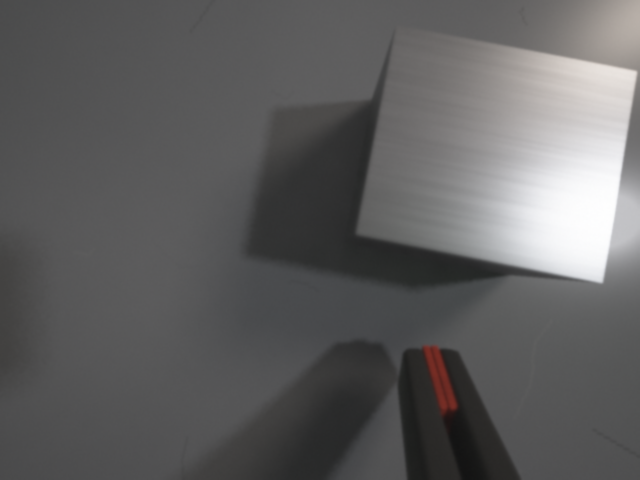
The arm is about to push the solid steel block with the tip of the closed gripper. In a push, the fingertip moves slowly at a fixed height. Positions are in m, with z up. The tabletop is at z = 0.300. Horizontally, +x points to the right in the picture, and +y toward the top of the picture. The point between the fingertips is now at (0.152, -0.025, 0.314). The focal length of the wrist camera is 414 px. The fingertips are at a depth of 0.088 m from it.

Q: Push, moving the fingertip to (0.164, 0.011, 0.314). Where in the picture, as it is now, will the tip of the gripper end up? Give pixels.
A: (480, 196)

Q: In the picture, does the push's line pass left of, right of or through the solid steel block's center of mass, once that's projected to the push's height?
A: Right of it

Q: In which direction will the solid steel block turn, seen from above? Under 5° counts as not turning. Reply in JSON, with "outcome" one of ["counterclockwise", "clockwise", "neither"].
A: {"outcome": "counterclockwise"}

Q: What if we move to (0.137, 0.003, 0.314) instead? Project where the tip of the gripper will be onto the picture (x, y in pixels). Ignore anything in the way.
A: (353, 233)
